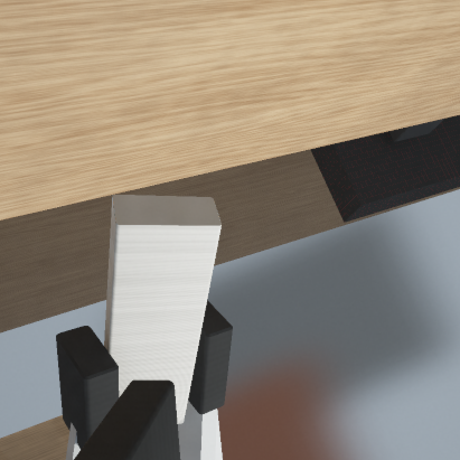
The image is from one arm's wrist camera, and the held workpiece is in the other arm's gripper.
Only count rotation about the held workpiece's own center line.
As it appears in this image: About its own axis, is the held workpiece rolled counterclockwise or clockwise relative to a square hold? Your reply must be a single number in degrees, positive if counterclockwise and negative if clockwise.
-19
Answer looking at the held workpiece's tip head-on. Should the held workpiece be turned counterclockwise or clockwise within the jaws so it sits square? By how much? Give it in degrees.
counterclockwise, 19°
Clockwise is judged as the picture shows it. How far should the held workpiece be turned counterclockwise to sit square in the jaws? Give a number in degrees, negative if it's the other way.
19
